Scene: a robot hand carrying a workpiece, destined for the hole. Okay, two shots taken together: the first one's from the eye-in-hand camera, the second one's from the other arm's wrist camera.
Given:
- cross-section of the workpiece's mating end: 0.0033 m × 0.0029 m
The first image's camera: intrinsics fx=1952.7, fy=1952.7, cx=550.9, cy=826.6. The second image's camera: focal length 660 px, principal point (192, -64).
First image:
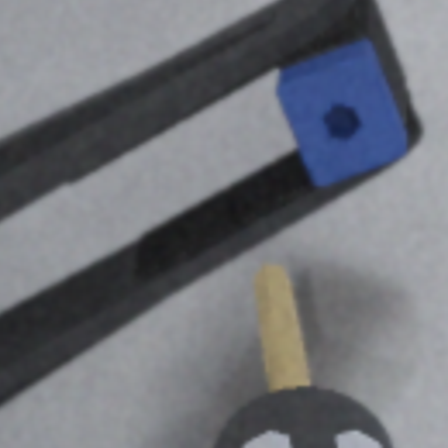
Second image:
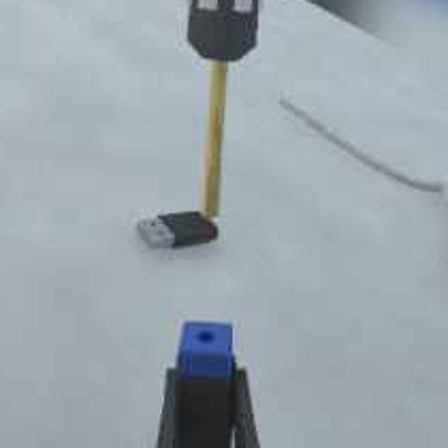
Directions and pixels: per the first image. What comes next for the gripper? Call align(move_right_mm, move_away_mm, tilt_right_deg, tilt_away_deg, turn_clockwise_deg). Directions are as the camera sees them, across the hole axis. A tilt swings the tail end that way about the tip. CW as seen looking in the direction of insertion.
align(4.8, -4.5, -7, 0, -1)
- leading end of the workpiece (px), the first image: (271, 279)
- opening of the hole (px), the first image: (341, 123)
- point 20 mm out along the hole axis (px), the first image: (335, 198)
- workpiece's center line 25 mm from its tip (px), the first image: (294, 415)
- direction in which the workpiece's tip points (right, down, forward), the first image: [-0.18, -0.63, 0.75]
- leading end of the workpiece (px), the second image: (209, 216)
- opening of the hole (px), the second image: (206, 336)
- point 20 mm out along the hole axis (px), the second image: (205, 243)
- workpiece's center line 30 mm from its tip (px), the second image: (220, 62)
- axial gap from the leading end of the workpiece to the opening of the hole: 29.2 mm
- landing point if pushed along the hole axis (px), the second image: (210, 358)
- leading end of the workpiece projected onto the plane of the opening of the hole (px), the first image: (287, 161)
